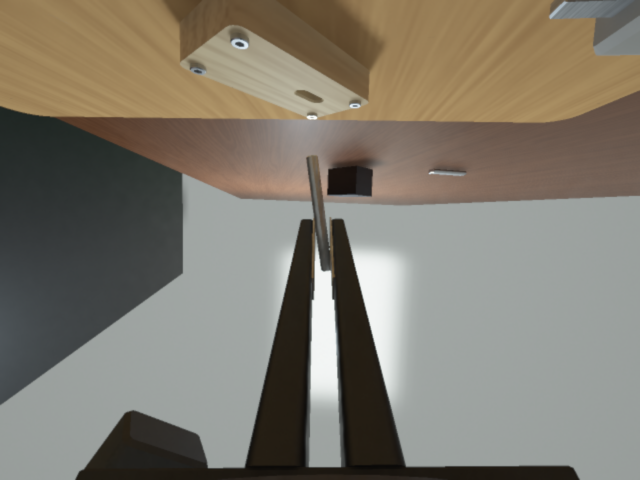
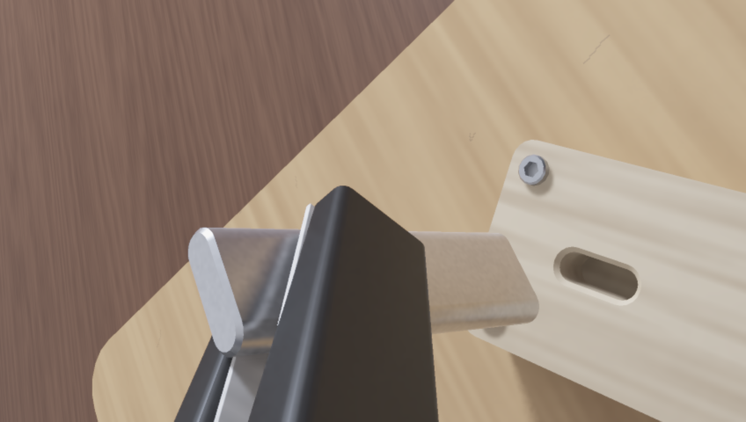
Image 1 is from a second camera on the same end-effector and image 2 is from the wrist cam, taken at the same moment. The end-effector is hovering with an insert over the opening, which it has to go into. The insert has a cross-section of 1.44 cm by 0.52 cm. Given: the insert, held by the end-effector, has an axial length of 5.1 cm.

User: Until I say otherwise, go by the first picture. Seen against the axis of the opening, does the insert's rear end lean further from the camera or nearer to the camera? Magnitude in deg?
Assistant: 1° nearer

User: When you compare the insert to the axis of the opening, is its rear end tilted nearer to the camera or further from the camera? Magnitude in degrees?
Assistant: 1° nearer
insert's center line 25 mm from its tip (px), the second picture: (392, 282)
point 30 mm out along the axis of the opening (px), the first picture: (307, 164)
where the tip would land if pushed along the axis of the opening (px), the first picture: (314, 96)
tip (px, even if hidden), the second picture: (512, 277)
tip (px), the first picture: (312, 158)

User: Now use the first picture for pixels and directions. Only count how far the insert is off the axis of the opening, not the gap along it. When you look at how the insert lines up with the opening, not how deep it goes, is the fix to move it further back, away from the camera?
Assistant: Yes

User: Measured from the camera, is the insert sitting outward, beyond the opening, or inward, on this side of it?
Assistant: Inward

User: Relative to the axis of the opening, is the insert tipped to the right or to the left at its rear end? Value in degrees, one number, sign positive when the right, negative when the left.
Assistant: 9
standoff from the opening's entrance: 27 mm
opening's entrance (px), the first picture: (309, 96)
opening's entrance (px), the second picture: (595, 275)

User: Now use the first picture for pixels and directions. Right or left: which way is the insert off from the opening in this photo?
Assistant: It's off to the right.

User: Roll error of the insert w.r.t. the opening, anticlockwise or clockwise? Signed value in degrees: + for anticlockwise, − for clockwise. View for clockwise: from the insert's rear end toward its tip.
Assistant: -41

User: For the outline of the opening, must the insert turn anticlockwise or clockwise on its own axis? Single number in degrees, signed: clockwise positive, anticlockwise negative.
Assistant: -41
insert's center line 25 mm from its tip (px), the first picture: (319, 212)
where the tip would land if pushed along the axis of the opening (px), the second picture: (587, 286)
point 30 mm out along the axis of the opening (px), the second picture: (511, 262)

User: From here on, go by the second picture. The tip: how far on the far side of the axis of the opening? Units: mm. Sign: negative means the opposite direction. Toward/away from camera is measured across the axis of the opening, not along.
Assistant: 1

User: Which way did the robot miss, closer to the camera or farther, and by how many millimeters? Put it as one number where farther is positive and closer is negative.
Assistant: +1 mm
